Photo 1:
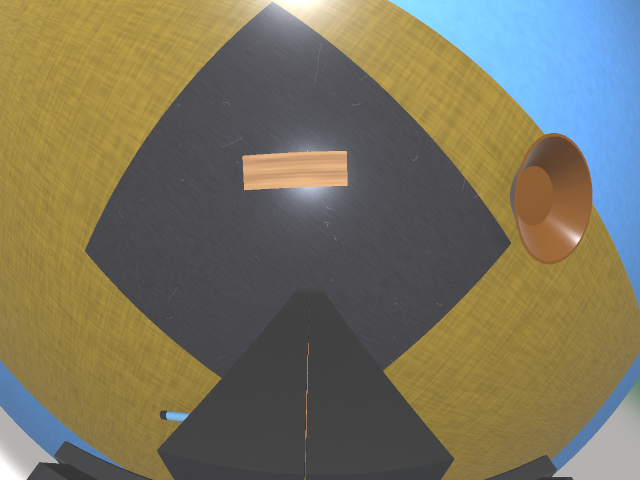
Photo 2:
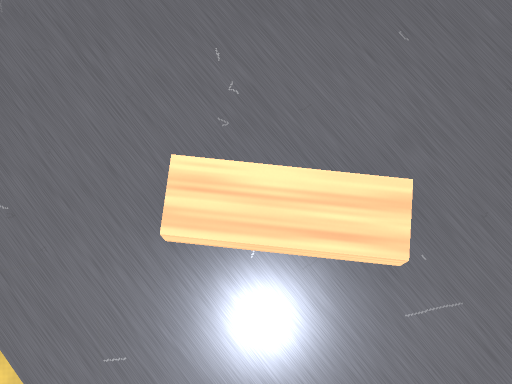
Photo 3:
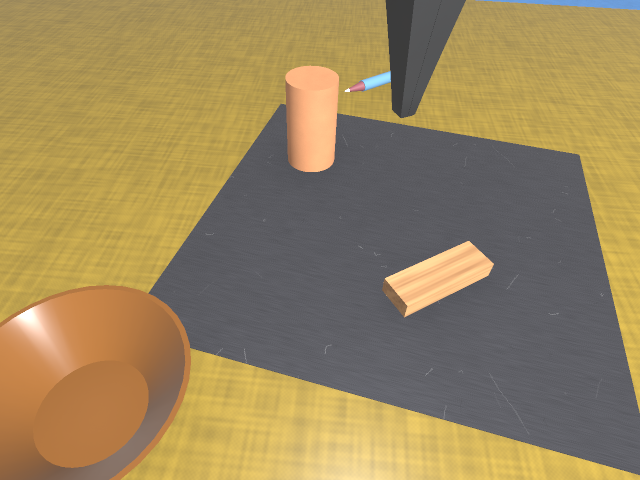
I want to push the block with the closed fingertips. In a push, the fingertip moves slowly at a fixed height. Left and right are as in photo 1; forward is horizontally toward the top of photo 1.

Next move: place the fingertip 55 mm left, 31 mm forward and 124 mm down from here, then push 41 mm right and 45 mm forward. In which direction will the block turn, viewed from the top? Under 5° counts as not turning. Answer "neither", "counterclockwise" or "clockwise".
clockwise
